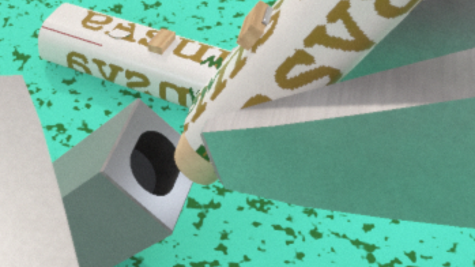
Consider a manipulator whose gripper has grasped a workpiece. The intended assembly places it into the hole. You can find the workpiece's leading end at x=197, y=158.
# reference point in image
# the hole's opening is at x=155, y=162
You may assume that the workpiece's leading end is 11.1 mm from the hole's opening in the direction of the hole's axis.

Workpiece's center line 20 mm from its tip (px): x=270, y=79
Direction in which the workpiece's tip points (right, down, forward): [-0.41, 0.65, 0.64]
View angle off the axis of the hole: 47°
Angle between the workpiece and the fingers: 39°
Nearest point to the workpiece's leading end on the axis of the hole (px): x=197, y=135
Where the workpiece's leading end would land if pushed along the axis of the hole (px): x=155, y=184
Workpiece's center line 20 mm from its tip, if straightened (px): x=287, y=102
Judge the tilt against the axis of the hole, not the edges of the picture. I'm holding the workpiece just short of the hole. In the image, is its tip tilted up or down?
Down
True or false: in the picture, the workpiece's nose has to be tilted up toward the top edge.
True
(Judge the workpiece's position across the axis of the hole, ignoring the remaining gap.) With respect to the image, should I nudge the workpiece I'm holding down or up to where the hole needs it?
up
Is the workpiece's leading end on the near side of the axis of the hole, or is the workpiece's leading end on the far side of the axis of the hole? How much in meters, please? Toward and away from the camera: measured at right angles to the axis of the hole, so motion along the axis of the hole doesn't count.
0.0032 m to the near side
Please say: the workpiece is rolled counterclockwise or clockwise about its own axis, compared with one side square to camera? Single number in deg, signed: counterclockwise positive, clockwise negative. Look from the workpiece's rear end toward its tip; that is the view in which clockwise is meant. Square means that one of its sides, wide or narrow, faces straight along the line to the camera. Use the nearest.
15
